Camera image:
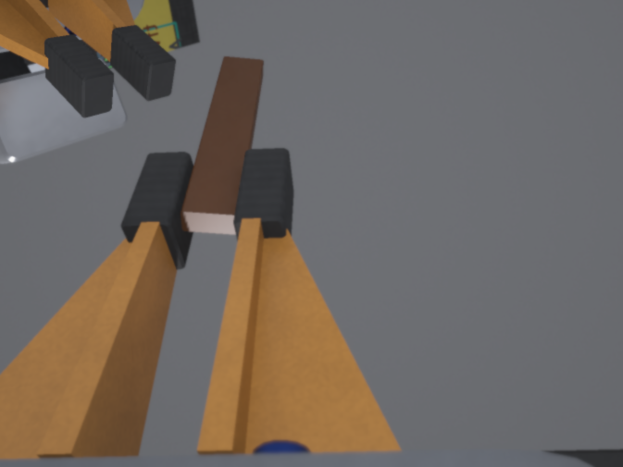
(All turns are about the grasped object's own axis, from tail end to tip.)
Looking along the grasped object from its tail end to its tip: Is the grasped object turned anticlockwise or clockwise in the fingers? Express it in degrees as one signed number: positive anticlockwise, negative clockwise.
-9
